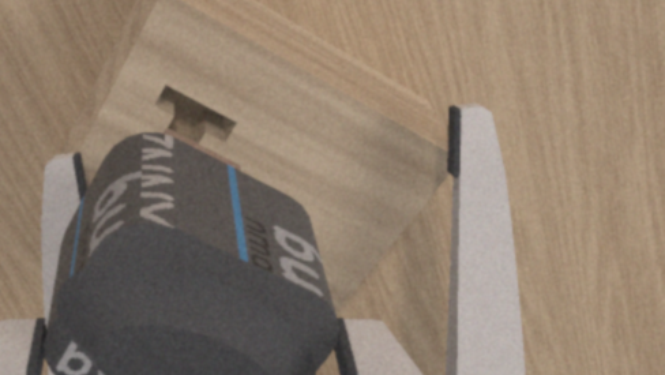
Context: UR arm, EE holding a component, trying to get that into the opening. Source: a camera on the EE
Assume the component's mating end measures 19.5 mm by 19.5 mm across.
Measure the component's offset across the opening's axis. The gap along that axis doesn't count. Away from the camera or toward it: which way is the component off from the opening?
away

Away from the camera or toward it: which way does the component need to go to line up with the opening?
toward

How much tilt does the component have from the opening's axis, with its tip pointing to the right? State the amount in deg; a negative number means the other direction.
-0.5

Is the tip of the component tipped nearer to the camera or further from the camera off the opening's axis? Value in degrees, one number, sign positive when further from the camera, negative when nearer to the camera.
0.5

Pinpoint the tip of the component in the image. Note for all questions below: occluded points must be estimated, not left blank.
(183, 179)

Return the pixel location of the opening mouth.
(181, 137)

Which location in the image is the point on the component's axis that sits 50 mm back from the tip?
(188, 301)

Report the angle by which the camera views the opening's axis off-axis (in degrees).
24.9°

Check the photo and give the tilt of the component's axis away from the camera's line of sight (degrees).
27.0°

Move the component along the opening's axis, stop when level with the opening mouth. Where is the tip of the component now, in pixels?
(182, 148)
